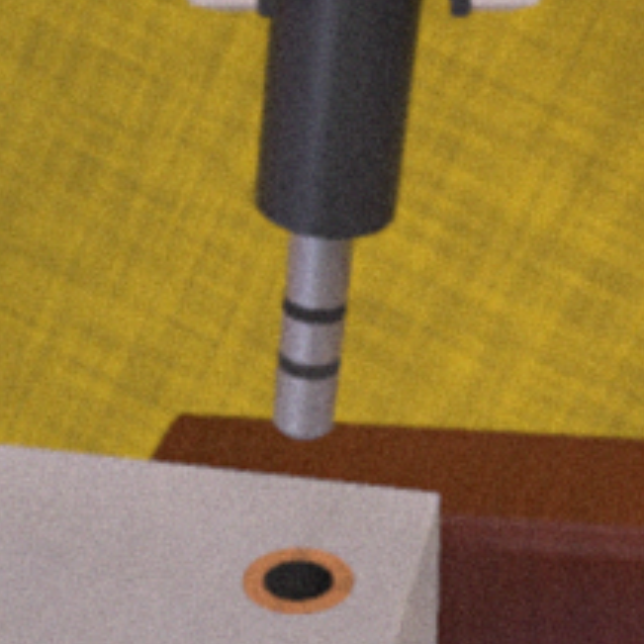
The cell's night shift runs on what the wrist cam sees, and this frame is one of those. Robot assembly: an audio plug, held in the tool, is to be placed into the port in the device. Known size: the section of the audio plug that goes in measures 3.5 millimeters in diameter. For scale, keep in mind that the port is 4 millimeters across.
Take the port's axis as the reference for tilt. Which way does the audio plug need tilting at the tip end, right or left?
Right
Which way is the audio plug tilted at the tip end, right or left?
Left
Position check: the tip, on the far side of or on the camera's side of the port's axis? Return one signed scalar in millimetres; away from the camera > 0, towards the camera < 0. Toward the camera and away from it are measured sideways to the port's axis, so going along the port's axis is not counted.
8
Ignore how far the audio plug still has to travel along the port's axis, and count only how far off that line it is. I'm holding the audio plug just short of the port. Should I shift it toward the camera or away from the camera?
I should shift it toward the camera.
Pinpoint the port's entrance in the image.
(298, 580)
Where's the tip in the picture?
(302, 427)
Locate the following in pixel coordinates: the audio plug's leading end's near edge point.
(302, 439)
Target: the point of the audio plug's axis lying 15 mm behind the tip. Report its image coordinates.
(327, 187)
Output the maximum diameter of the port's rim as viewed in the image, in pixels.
72
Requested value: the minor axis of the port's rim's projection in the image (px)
43
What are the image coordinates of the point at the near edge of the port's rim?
(298, 602)
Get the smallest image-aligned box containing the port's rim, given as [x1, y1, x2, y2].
[262, 559, 334, 602]
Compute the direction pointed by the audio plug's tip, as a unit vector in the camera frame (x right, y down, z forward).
[-0.10, 0.78, 0.61]
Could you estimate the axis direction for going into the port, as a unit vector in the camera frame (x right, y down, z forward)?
[0.00, 0.79, 0.61]
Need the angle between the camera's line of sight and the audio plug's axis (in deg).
57
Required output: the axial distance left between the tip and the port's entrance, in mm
5
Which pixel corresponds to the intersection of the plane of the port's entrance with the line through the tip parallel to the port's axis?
(303, 503)
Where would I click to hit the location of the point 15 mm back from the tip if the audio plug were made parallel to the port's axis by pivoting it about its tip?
(297, 185)
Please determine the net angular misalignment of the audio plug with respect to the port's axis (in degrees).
6
